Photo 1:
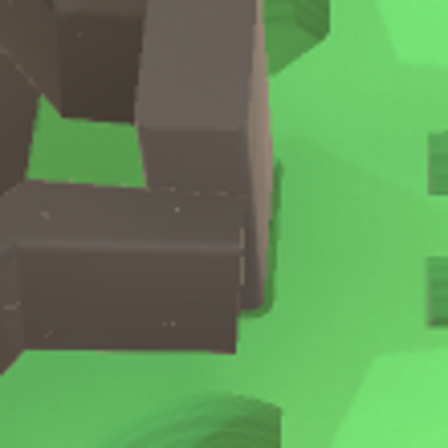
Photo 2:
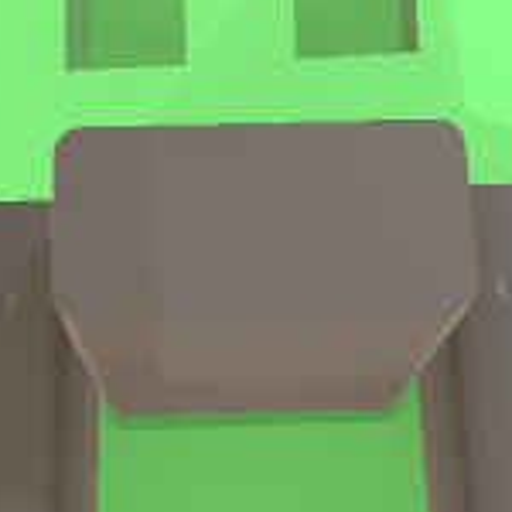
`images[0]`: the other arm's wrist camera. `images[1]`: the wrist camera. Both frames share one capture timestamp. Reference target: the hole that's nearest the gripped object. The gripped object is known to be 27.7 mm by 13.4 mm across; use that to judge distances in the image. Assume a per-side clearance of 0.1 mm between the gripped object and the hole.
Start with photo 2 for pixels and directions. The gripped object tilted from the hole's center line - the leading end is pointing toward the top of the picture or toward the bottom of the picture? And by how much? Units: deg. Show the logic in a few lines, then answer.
Leading end at (251, 341)
30 mm back along its center line: (259, 247)
If it were straight, that would be at (238, 291)
The difference has a component of 44.5 px toward the top of the picture
At about 13.88 px/mm, that's 44.5 / 13.88 = 3.2 mm
Its top leans asin(3.2 / 30) = 6° that way, so its leading end points toward the bottom of the picture
Answer: Down, 6°
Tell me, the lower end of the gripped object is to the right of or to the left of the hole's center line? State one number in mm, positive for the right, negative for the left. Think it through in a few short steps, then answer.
Leading end at (251, 341), hole at (252, 343)
Gap along the axis ≈ 1.5 mm
Pushed straight in, it lands at (251, 343)
Its miss has a component of 0.5 px to the left
Scale that way ≈ 10.44 px/mm
Offset = 0.5 / 10.44 = 0.0 mm
Answer: 0.0
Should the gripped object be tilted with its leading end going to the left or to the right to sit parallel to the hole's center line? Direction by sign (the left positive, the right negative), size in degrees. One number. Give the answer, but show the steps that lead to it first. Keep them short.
Leading end at (251, 341)
30 mm back along its center line: (259, 247)
If it were straight, that would be at (238, 291)
The difference has a component of 21.1 px to the right
At about 14.1 px/mm, that's 21.1 / 14.1 = 1.5 mm
Its top leans asin(1.5 / 30) = 3° that way, so its leading end points to the left
Answer: -3
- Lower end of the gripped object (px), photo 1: (220, 228)
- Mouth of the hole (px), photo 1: (222, 235)
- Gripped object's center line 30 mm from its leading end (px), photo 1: (203, 80)
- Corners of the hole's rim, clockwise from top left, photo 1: (181, 163), (276, 159), (265, 312), (164, 317)
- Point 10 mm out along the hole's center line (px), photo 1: (209, 187)
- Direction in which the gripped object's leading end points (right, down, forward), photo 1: [-0.07, 0.54, 0.84]
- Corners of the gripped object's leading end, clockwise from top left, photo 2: (105, 277), (393, 270), (402, 408), (104, 415)
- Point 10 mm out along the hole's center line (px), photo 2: (249, 330)
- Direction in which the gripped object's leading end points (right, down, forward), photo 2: [0.01, 0.30, 0.95]
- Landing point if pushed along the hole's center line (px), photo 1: (222, 235)
